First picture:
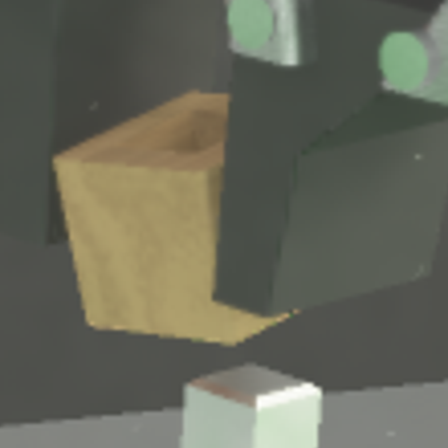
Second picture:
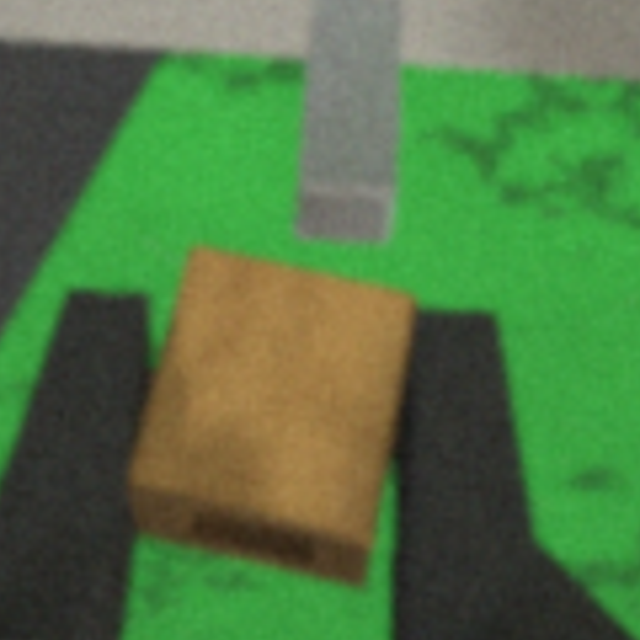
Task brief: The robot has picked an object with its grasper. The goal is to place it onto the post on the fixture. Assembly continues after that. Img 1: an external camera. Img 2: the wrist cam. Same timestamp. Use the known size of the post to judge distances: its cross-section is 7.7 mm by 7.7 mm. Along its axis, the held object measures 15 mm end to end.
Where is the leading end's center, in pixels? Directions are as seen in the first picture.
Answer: [227, 300]

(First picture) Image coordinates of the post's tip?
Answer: [254, 380]

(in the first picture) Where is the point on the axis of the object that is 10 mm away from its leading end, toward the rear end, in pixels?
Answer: [205, 188]

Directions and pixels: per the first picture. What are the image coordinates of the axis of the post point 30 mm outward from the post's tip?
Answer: [281, 33]

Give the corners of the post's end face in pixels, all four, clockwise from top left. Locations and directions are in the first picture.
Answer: [198, 377], [251, 363], [309, 383], [256, 397]

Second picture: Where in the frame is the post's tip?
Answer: [344, 219]

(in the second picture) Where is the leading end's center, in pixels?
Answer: [303, 306]

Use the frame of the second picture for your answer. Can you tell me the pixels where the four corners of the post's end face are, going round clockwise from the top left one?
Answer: [305, 194], [387, 199], [381, 244], [301, 239]

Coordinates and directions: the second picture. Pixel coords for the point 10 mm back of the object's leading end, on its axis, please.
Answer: [268, 454]

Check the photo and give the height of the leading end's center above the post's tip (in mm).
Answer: 6.5

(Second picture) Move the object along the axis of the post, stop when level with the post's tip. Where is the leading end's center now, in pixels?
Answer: [309, 224]

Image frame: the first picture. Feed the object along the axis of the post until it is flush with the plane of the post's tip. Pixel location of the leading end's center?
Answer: [221, 374]

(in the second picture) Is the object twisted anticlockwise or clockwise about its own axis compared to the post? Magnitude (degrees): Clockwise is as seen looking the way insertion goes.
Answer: 0°

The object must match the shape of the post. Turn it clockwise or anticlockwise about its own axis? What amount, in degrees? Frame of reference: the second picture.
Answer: 0°

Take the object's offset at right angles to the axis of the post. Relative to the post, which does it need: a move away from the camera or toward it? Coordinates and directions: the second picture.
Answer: toward

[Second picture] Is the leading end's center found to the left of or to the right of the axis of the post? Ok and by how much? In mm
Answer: 2.7 mm left

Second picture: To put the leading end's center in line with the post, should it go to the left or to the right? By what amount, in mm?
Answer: 2.7 mm right

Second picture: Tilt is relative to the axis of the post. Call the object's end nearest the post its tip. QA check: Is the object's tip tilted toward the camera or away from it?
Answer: The tip is tilted 10° toward the camera.

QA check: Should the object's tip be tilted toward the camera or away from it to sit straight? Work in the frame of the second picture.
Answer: The tip should be tilted 10° away from the camera.

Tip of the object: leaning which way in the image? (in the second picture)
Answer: Right
